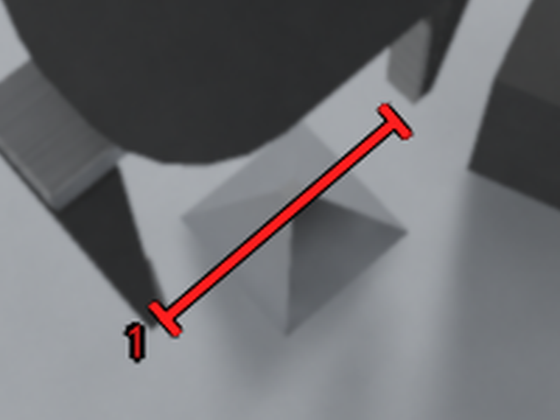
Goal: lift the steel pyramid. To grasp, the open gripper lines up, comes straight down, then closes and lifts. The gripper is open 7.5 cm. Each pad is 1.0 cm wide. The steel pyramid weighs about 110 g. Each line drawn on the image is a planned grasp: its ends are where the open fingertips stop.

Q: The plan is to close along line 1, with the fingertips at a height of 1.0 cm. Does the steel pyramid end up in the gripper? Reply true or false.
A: false
